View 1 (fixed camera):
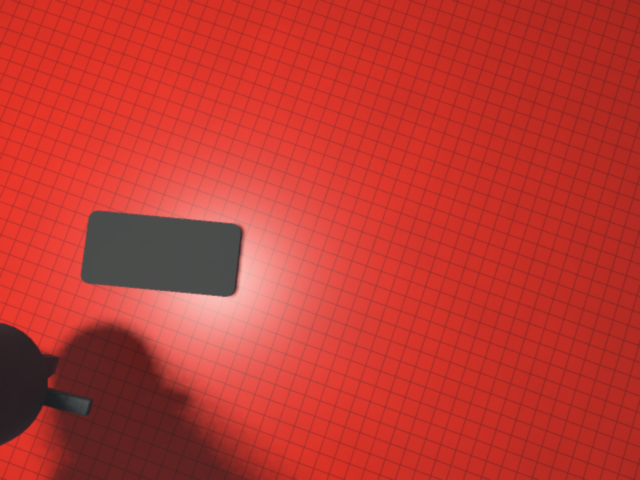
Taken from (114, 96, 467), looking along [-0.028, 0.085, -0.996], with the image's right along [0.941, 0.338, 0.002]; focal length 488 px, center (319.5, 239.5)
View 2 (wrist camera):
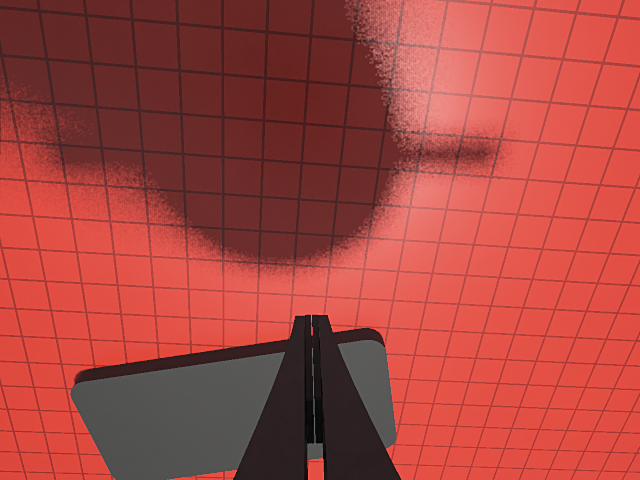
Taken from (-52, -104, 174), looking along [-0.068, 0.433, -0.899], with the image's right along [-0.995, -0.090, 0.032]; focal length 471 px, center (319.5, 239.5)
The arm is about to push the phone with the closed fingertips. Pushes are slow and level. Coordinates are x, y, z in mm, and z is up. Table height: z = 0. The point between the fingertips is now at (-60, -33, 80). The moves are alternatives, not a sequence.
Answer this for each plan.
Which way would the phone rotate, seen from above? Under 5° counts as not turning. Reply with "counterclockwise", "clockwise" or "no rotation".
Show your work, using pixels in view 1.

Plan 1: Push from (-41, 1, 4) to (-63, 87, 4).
Center of mass: (162, 253)
Path: (128, 323) to (141, 228)
Looking along the push, its line passes 23 mm left of the center of mass.
Pushing on the left turns it clockwise.
Answer: clockwise

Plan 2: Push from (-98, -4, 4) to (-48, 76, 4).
Center of mass: (162, 253)
Path: (70, 307) to (151, 245)
Looking along the push, its line passes 13 mm left of the center of mass.
Pushing on the left turns it clockwise.
Answer: clockwise

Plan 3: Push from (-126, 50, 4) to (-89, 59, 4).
Center of mass: (162, 253)
Path: (64, 243) to (104, 247)
The line of the push goes through the center of mass.
That leaves almost no lever to turn it.
Answer: no rotation

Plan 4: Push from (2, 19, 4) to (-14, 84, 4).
Center of mass: (162, 253)
Path: (179, 319) to (187, 249)
Looking along the push, its line passes 23 mm right of the center of mass.
Pushing on the right turns it counterclockwise.
Answer: counterclockwise

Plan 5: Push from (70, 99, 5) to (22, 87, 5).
Center of mass: (162, 253)
Path: (276, 264) to (224, 259)
The line of the push goes through the center of mass.
That leaves almost no lever to turn it.
Answer: no rotation

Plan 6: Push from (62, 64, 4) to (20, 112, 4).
Center of mass: (162, 253)
Path: (255, 296) to (232, 234)
Looking along the push, its line passes 68 mm right of the center of mass.
Pushing on the right turns it counterclockwise.
Answer: counterclockwise

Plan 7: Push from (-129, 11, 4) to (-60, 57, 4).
Center of mass: (162, 253)
Path: (46, 280) to (132, 259)
Looking along the push, its line passes 1 mm left of the center of mass.
That leaves almost no lever to turn it.
Answer: no rotation

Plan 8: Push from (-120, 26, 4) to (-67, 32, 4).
Center of mass: (162, 253)
Path: (61, 269) to (115, 282)
Looking along the push, its line passes 37 mm right of the center of mass.
Pushing on the right turns it counterclockwise.
Answer: counterclockwise
